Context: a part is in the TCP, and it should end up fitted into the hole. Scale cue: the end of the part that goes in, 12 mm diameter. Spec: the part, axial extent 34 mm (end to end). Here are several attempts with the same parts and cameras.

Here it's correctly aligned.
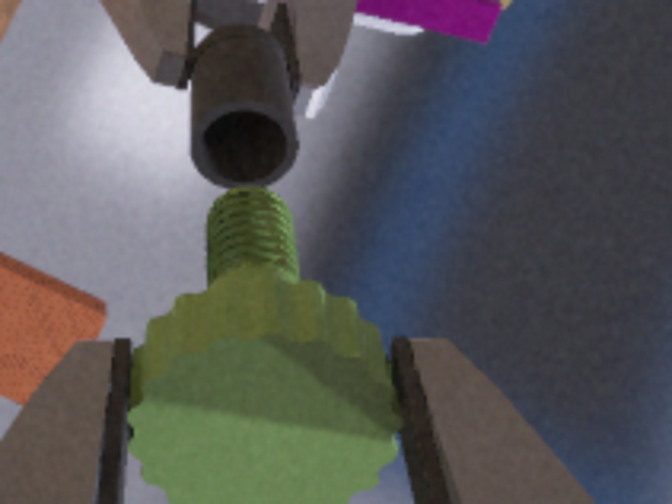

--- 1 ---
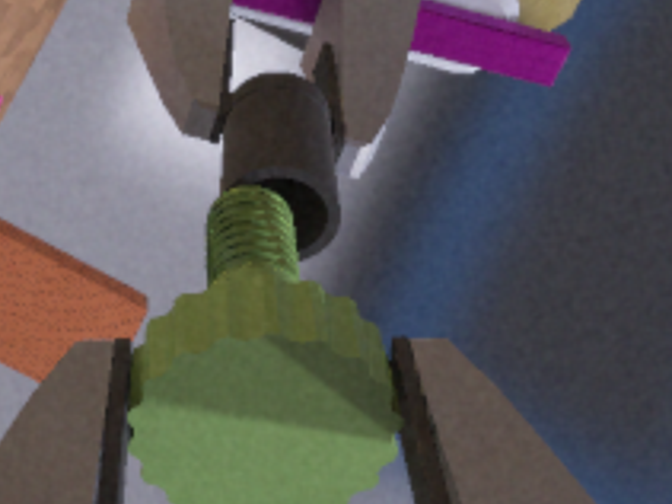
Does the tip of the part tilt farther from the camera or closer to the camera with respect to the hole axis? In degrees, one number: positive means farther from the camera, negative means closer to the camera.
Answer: 0
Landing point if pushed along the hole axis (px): (248, 216)
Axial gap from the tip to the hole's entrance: 0.5 mm

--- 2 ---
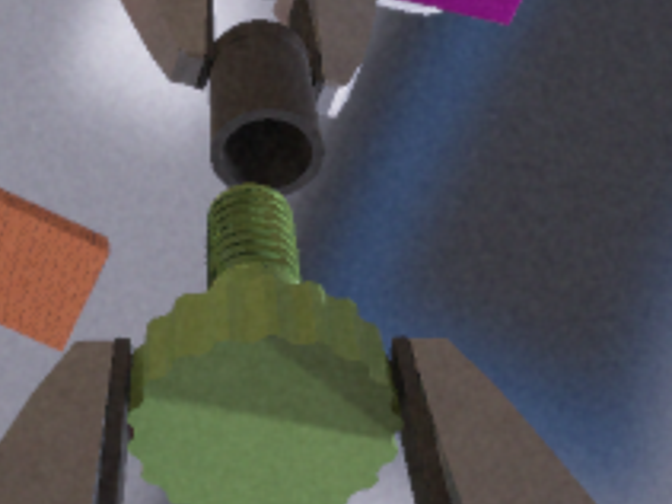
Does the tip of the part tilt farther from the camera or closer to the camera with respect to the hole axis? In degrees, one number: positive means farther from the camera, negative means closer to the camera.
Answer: 3
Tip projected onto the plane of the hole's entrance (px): (245, 161)
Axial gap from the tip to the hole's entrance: 11.3 mm

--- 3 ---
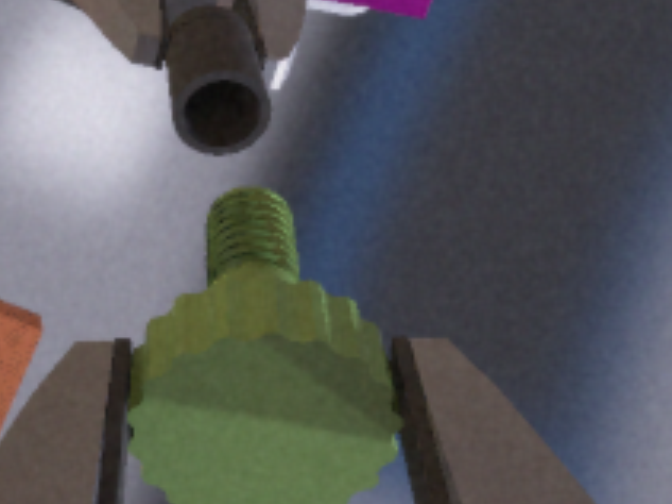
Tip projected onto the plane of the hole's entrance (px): (223, 98)
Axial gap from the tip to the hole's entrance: 30.2 mm

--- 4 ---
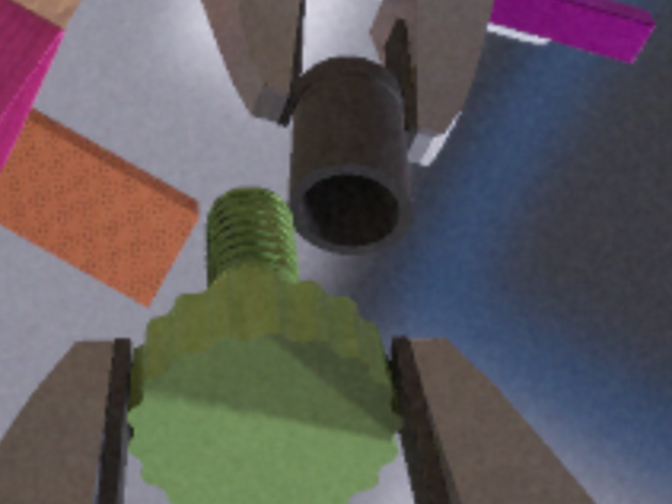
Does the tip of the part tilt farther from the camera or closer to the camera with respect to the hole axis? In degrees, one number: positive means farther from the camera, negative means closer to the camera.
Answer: 6
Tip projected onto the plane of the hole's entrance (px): (249, 212)
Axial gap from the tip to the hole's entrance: 1.0 mm
